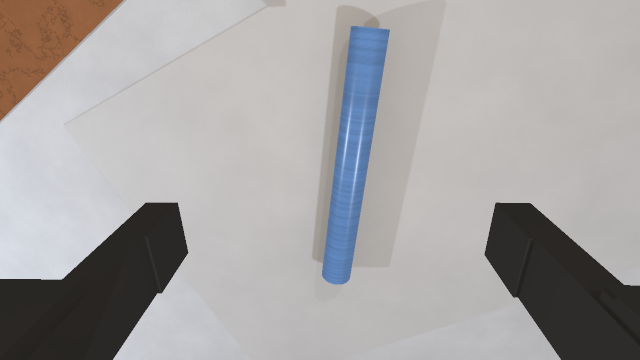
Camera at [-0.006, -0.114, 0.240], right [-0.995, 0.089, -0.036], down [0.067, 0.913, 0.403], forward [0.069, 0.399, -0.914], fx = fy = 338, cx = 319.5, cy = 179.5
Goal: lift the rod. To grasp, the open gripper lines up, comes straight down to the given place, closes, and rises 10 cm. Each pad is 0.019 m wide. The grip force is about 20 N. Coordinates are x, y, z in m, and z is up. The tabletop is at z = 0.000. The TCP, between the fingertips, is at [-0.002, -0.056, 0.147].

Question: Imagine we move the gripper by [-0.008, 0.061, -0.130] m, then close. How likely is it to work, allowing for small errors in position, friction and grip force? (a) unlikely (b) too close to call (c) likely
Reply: b
